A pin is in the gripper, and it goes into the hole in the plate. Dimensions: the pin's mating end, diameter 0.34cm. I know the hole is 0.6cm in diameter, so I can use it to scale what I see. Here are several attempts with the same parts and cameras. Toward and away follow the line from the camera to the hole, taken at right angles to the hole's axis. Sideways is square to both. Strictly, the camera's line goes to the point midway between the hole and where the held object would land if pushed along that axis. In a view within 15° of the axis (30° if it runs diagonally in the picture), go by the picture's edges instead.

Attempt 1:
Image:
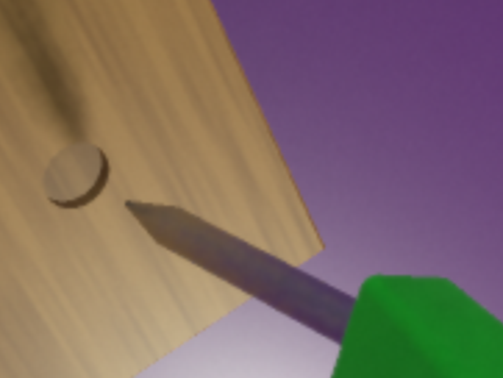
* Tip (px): (126, 203)
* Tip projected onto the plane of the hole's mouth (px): (110, 188)

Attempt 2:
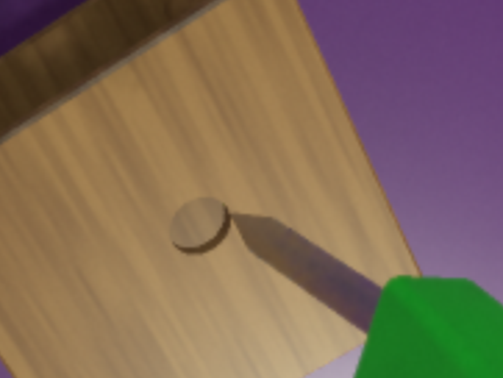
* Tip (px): (233, 215)
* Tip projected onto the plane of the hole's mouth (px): (198, 177)

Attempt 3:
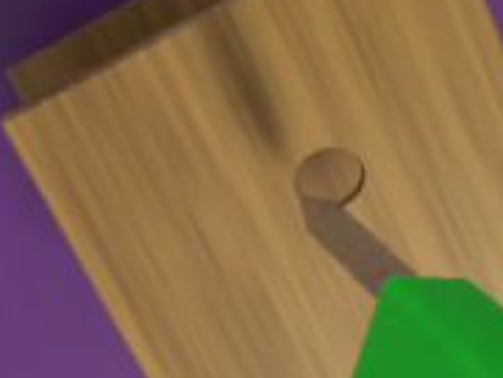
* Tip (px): (301, 196)
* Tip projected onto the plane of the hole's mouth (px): (297, 188)

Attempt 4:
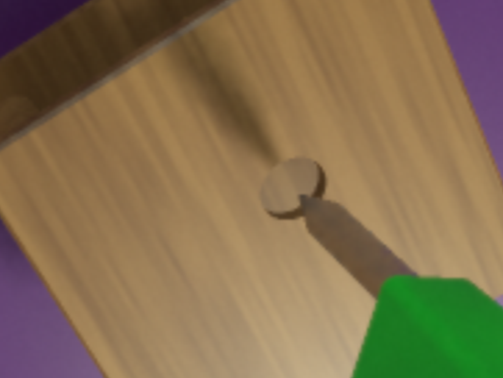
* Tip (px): (301, 196)
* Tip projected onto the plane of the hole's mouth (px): (293, 189)

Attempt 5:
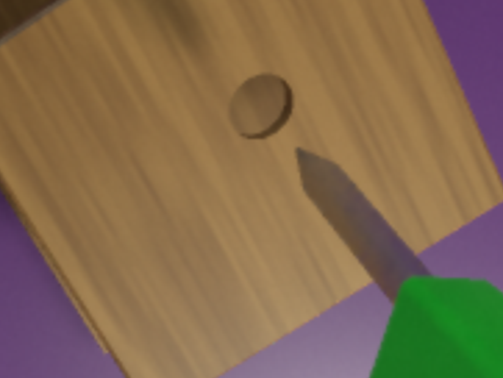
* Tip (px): (297, 149)
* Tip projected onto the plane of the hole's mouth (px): (265, 129)

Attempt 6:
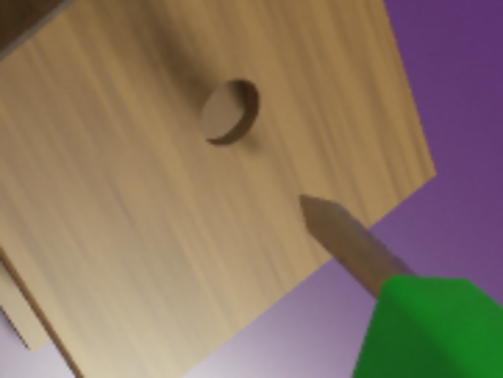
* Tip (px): (301, 196)
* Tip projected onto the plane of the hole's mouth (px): (278, 183)

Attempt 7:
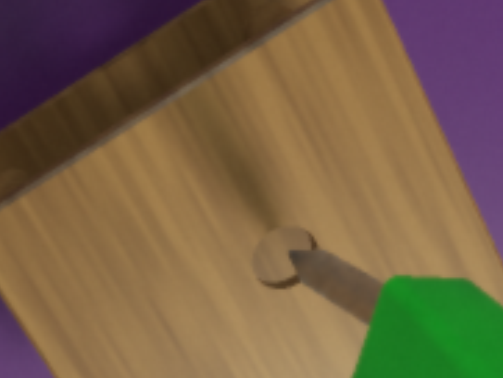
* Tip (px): (290, 252)
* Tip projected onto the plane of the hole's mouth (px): (289, 252)

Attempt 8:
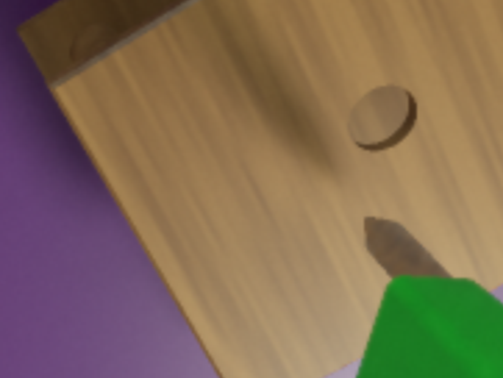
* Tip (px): (367, 218)
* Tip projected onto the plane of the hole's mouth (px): (356, 207)
